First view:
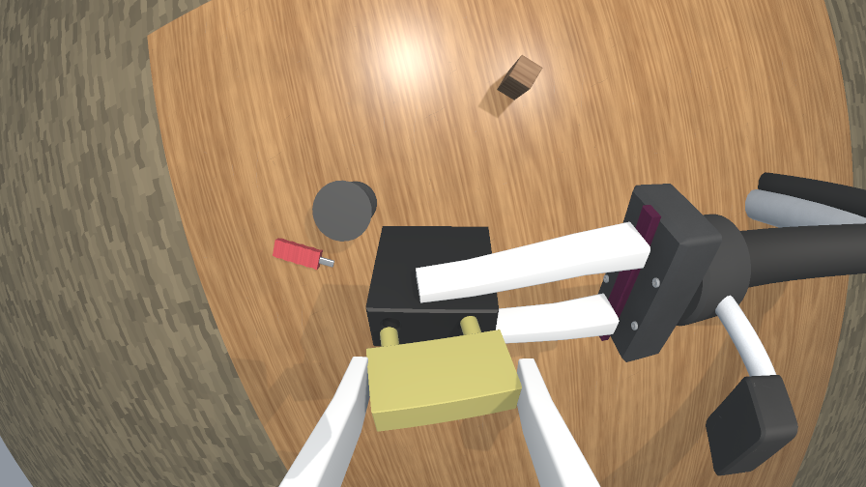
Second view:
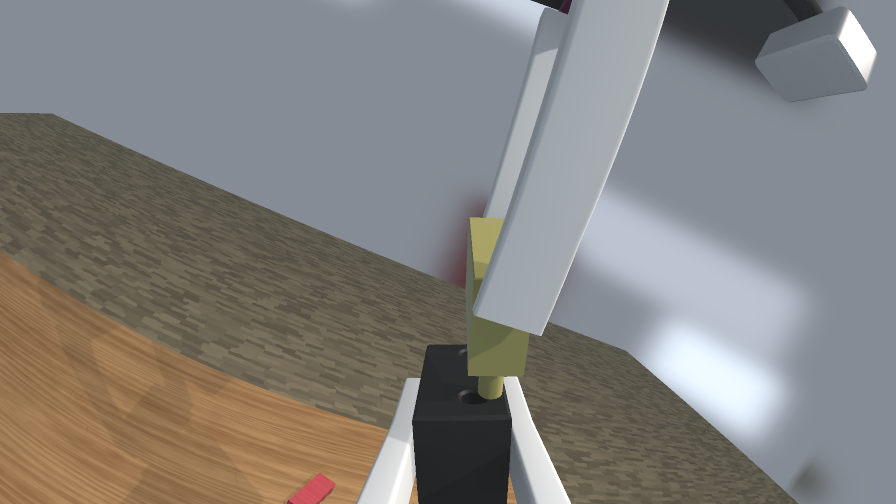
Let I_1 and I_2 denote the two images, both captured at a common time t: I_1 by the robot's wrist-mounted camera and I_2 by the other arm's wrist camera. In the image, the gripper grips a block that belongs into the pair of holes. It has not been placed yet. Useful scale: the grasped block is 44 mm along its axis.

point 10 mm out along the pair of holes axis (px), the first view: (429, 343)
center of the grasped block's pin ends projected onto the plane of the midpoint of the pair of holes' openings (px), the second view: (486, 371)

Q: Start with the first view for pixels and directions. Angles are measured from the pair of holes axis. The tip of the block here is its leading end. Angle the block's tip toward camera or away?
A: toward

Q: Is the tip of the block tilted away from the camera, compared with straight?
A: Yes
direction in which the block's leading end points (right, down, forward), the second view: [-0.02, 0.94, 0.35]
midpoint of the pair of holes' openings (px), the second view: (472, 372)
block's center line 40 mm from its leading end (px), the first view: (446, 403)
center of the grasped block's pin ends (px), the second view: (486, 360)

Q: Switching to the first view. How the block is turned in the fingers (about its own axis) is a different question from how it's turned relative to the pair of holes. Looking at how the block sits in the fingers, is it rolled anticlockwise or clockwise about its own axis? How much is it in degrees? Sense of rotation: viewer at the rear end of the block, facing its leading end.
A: anticlockwise, 0.3°
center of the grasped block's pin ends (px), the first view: (428, 326)
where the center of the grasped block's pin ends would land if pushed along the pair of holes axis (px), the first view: (429, 319)
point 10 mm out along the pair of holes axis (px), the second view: (472, 346)
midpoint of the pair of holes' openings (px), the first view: (429, 326)
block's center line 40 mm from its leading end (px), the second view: (495, 254)

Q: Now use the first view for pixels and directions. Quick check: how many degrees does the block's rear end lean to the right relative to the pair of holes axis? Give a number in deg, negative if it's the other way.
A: 11.5

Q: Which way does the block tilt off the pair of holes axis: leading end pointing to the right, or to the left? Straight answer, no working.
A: left

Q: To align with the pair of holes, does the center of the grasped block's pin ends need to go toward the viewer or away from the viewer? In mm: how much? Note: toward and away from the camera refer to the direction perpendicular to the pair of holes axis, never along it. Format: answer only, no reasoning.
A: away, 4.9 mm

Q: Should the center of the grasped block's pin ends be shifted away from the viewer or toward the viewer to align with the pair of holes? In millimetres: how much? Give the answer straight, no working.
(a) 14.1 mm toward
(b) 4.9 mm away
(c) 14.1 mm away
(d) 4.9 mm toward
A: b
